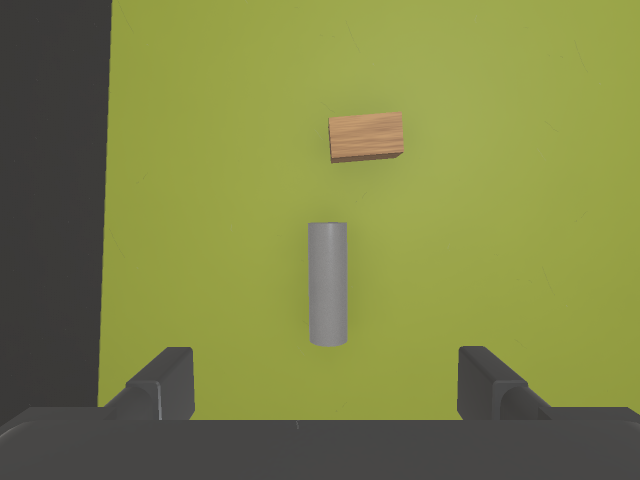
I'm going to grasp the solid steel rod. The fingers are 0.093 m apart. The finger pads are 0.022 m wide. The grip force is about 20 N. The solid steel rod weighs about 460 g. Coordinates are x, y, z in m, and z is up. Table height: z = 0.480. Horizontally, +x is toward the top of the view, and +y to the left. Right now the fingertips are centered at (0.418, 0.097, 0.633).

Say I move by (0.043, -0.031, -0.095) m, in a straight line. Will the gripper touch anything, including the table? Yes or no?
No

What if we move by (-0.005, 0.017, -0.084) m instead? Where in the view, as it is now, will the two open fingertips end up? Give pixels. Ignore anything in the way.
(218, 320) and (374, 320)

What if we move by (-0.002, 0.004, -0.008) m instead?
(192, 375) and (439, 374)

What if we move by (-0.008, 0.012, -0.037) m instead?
(199, 358) and (400, 358)
